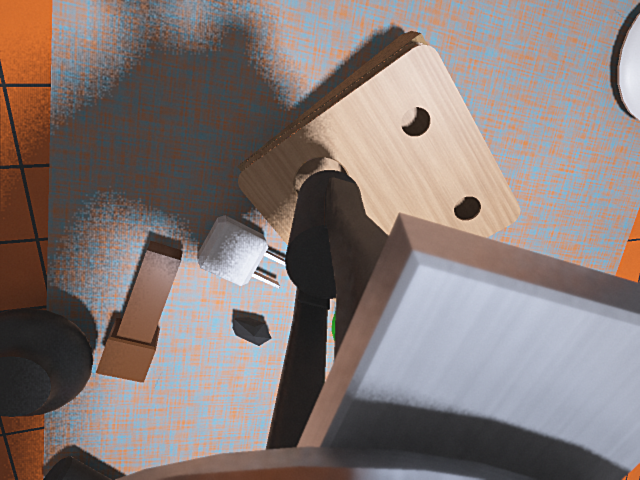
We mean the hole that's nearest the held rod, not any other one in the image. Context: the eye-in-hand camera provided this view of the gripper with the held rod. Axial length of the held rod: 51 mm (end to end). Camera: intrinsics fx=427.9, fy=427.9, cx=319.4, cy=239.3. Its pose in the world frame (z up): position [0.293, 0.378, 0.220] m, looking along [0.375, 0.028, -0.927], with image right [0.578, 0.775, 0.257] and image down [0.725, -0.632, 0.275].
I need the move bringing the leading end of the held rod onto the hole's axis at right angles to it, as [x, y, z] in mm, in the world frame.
[4.2, -6.8, -2.4]
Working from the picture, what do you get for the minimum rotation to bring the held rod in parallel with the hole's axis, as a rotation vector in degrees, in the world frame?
[0, 1, 0]
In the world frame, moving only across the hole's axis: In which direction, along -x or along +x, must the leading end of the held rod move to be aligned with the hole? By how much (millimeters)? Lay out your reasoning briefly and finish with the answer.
Move right ≈ -3.4 mm, along [0.59, 0.76, 0.27]
Move to the far side ≈ 7.7 mm, along [0.81, -0.55, -0.20]
x: -3.4 × 0.59 + 7.7 × 0.81 = 4.2 mm
Final answer: +x, 4.2 mm
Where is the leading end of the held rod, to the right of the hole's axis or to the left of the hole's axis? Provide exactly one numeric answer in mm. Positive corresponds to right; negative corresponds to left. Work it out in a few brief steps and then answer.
Tip at [329, 198], hole at [321, 184]
Gap along the axis ≈ 35.6 mm
Pushed straight in, it lands at [329, 168]
Its miss has a component of 7.3 px right
Scale that way ≈ 2.15 px/mm
Offset = 7.3 / 2.15 = 3.4 mm
Final answer: 3.4
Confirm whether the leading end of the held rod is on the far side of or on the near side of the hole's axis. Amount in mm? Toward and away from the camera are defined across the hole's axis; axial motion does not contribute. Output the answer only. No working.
Near side, 7.7 mm
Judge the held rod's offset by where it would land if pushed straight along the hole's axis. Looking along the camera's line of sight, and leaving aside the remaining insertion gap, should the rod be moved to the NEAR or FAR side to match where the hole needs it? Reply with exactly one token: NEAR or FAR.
FAR
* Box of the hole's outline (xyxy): [294, 157, 348, 209]
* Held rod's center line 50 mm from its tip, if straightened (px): [330, 266]
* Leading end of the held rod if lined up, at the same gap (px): [320, 216]
